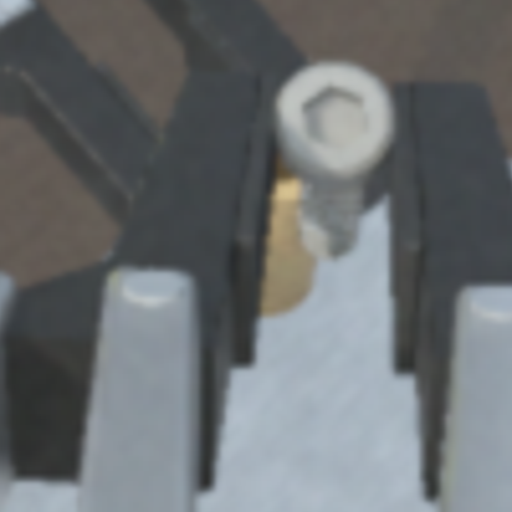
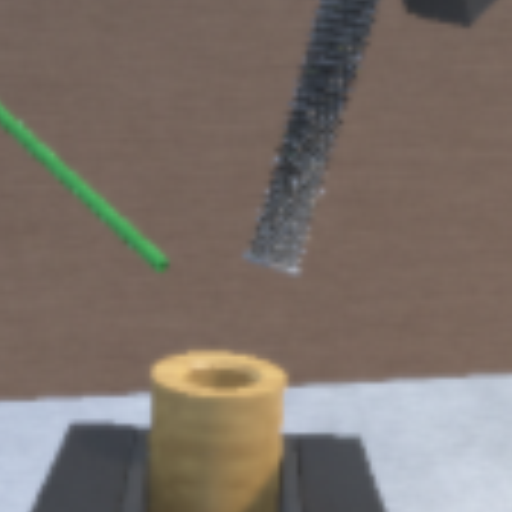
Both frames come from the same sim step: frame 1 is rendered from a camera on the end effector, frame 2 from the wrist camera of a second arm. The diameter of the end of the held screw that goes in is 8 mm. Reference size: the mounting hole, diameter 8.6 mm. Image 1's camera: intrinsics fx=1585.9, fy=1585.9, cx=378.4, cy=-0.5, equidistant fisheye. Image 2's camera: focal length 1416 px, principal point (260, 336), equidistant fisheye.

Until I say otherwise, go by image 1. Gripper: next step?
Tilt the held screw's rear end 2 deg right and 17 deg away from the camera, pivoting on its tip. Shift the held screw 0.008 m left and 0.017 m away from the camera. Then guide it straight in.
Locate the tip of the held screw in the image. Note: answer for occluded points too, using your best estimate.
(329, 233)
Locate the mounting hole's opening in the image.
(278, 154)
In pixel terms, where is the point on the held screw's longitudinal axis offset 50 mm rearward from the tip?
(334, 119)
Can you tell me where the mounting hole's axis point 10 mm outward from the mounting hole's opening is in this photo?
(281, 114)
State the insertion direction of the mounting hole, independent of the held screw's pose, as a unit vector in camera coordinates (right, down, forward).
[-0.10, 0.63, 0.77]
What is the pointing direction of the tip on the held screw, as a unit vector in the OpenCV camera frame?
[-0.04, 0.37, 0.93]
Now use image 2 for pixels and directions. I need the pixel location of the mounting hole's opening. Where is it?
(218, 374)
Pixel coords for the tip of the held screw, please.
(270, 266)
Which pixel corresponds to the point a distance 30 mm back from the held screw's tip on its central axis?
(339, 34)
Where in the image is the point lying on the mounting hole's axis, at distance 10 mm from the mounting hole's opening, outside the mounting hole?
(223, 289)
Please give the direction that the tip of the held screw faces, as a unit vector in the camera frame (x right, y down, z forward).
[-0.29, 0.95, 0.10]
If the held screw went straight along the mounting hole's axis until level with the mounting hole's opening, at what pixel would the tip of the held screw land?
(266, 329)
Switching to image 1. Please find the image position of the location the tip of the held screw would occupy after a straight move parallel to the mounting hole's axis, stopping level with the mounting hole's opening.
(324, 263)
